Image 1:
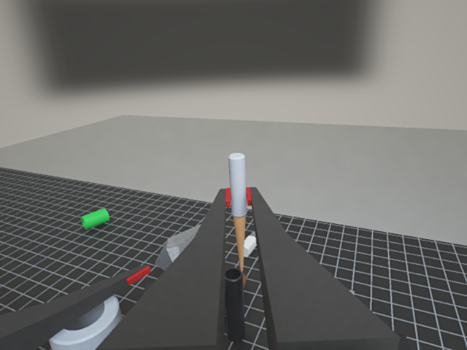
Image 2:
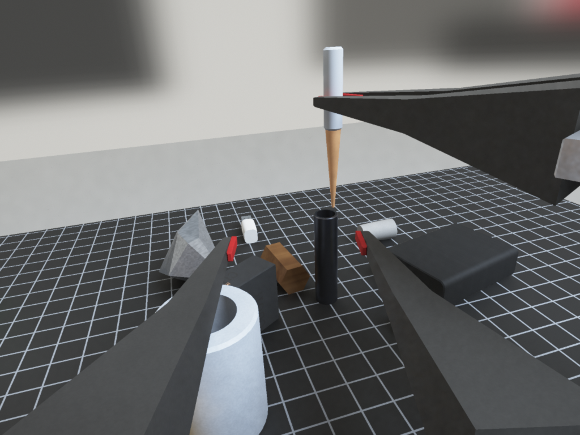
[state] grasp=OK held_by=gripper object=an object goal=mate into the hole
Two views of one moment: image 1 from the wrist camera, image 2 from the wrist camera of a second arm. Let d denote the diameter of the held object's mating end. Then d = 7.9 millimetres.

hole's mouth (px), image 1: (232, 273)
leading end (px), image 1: (241, 270)
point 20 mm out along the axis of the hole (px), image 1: (231, 248)
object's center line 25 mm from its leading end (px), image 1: (240, 238)
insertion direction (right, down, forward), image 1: [0.05, 0.92, 0.38]
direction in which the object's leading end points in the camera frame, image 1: [0.05, 0.92, 0.38]
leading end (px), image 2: (333, 207)
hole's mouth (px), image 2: (325, 213)
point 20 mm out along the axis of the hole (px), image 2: (325, 178)
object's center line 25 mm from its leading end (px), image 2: (333, 162)
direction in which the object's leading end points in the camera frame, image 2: [0.05, 0.91, 0.41]
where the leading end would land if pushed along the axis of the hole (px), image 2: (333, 210)
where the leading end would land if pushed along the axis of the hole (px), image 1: (241, 273)
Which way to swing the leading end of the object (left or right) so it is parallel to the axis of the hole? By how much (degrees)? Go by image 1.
0°
